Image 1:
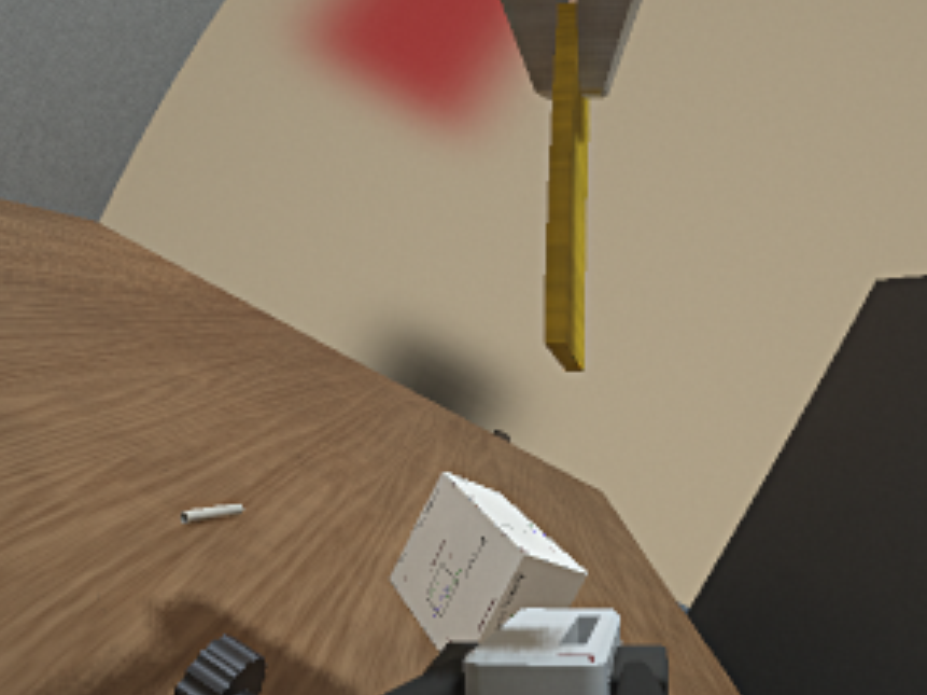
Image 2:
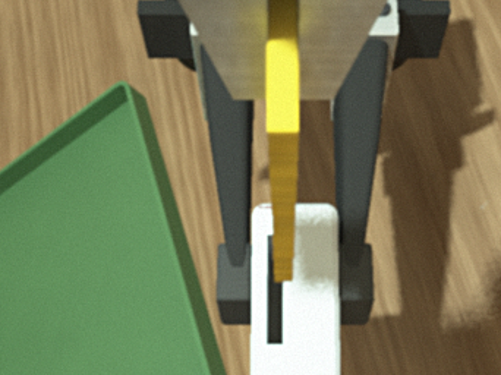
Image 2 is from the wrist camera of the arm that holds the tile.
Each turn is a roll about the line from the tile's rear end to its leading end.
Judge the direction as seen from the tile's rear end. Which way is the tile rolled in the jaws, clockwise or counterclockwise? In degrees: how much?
0°

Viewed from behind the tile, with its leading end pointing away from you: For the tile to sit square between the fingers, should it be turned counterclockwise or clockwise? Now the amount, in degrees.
0°
